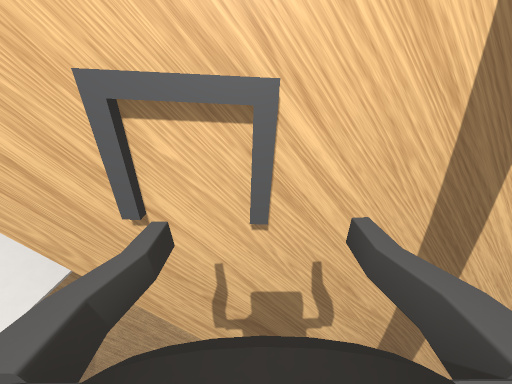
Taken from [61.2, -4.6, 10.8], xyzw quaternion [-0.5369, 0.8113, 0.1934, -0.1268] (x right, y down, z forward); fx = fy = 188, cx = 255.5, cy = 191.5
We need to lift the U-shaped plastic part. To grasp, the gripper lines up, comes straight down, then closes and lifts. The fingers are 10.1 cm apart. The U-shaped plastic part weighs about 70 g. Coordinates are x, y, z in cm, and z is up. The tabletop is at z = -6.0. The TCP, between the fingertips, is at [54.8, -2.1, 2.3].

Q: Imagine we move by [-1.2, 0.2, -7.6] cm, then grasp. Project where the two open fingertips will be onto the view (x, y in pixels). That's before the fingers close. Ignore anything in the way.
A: [208, 192] and [314, 190]

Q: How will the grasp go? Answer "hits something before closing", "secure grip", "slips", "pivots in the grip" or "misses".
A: secure grip

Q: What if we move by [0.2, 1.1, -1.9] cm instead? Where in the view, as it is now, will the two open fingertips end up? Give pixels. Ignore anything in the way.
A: [167, 218] and [319, 215]

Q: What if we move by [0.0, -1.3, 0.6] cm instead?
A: [187, 234] and [378, 230]
